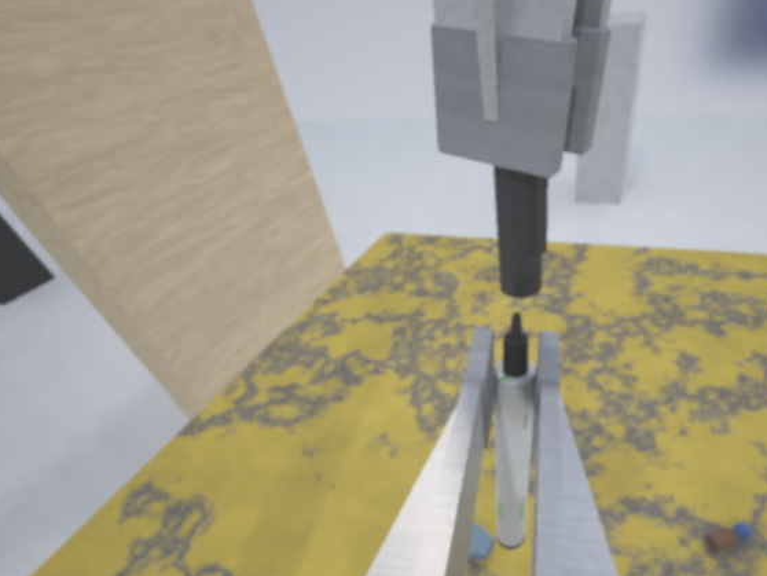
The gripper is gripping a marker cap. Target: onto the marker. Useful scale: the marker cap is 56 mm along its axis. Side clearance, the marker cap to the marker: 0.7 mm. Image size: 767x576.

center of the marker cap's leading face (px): [521, 288]
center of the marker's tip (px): [516, 314]
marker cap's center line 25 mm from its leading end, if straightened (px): [524, 190]
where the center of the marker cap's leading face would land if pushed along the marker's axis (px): [520, 301]
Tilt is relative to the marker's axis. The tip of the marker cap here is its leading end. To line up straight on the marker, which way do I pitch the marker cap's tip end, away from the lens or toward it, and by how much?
Away from the lens, 4.5°
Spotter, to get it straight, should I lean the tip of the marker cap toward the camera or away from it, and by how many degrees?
Away from the camera, 4.5°
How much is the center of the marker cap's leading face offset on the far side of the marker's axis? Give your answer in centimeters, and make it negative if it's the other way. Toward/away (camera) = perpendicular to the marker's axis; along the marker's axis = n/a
+0.64
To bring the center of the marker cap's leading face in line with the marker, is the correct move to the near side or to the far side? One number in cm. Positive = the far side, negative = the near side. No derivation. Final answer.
-0.64
